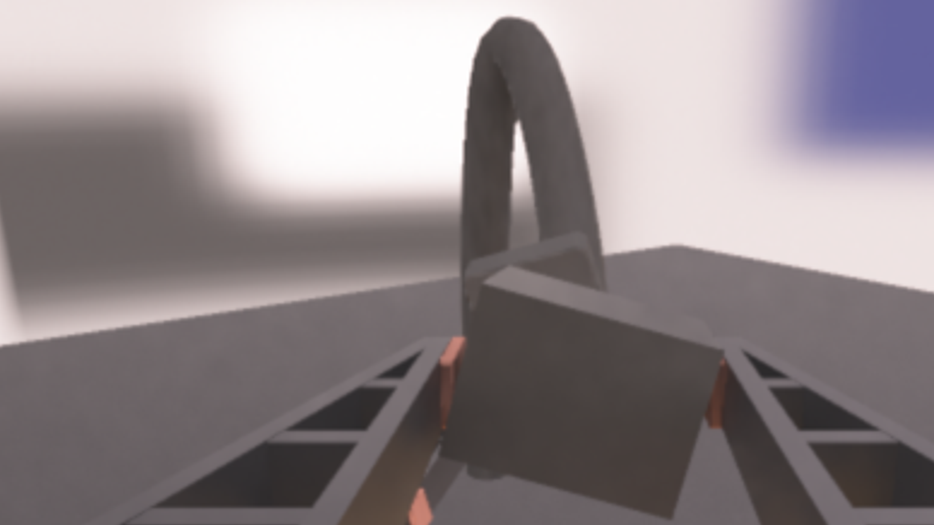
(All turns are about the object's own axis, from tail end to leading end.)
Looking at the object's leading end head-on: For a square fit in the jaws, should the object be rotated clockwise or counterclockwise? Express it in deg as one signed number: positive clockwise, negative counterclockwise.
15
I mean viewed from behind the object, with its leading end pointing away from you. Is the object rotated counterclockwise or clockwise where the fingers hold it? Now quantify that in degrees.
15° clockwise
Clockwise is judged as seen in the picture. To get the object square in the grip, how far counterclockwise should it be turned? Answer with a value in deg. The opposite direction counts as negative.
15
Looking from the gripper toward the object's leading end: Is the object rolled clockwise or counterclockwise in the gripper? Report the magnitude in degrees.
15° clockwise
